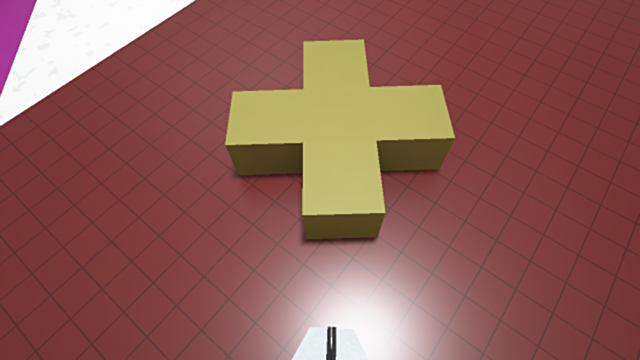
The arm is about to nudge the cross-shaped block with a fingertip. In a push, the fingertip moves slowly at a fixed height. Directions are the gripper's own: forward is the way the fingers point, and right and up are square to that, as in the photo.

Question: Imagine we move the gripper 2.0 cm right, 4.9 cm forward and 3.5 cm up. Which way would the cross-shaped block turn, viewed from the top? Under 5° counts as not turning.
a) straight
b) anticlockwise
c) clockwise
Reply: b
